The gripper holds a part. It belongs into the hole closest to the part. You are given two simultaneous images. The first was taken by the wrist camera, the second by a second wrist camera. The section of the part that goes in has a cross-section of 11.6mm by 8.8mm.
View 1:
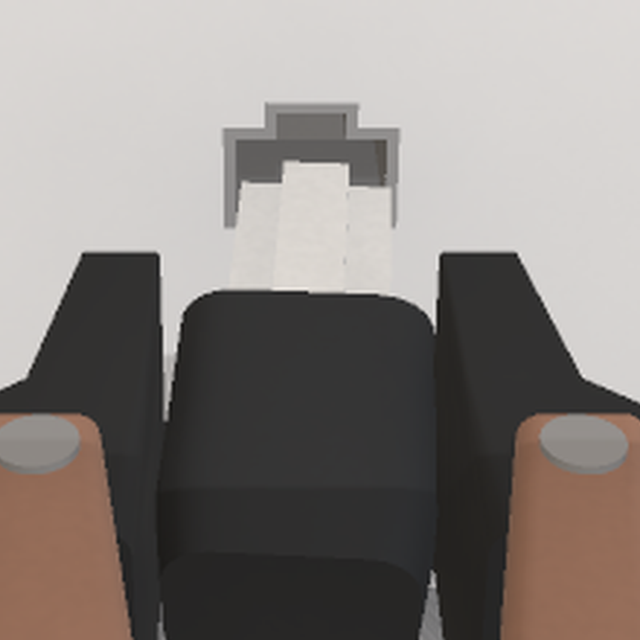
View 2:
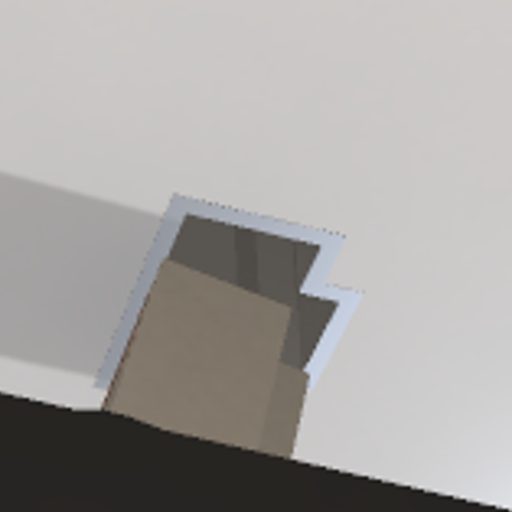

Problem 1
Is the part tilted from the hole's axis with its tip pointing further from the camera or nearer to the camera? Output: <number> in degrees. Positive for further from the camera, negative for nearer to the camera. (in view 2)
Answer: 8
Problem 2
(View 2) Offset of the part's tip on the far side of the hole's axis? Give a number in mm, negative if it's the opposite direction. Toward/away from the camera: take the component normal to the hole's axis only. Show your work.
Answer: View 2: tip at (190, 367), hole at (215, 314)
View 1: tip at (316, 215), hole at (310, 178)
Let g be the gap along the axis, d the offset away from view 2's camera, and s the offset to the right in view 2
s ≈ -1.3 mm
In view 2 it looks 2.6 mm out along the axis: 0.69 g + 0.72 d + 0.01 s = 2.6
In view 1 it looks 0.3 mm across the axis (right is positive): 0.96 d - 0.27 s = 0.3
Solving: g = 3.8 mm, d = -0.1 mm
So: -0.1
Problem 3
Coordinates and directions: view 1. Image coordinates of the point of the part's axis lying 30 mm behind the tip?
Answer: (296, 515)
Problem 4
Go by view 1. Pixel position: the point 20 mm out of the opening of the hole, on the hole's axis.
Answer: (318, 305)
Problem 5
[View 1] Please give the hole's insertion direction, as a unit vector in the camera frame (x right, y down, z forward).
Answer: [0.00, -0.43, 0.90]
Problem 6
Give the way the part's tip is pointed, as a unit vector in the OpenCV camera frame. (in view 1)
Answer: [0.07, -0.62, 0.78]
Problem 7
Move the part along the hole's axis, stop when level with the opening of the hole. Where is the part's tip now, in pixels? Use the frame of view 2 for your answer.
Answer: (189, 313)
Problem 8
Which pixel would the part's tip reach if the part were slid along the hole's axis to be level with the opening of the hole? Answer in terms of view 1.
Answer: (314, 193)
